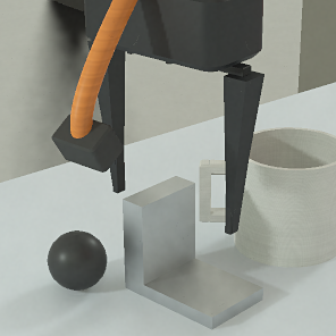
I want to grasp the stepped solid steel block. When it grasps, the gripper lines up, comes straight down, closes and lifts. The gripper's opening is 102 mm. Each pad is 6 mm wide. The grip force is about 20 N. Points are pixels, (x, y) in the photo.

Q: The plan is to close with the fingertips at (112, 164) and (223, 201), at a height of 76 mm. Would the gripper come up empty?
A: Yes
